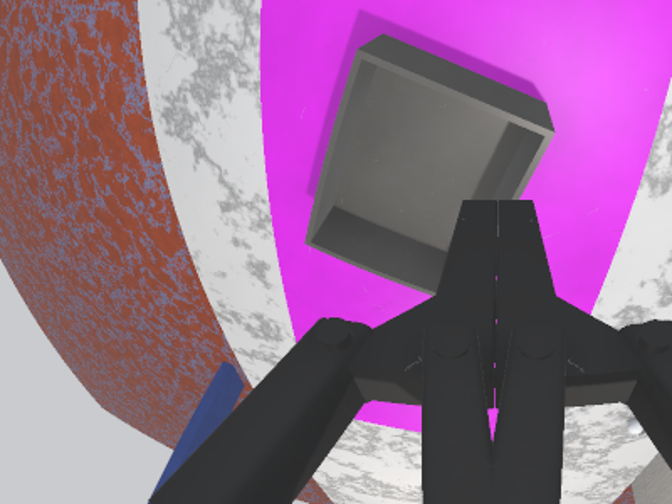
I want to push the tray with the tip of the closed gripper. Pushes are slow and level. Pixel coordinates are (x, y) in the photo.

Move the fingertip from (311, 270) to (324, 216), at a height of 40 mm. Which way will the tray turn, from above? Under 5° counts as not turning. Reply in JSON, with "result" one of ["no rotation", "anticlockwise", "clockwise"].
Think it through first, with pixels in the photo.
In the photo, it goes mostly up.
The center of mass is at (421, 172). Projected to the push's height, it's at (415, 190).
The push's line passes left of the center of mass.
Pushing up, left of the center of mass, turns it clockwise.
Answer: {"result": "clockwise"}
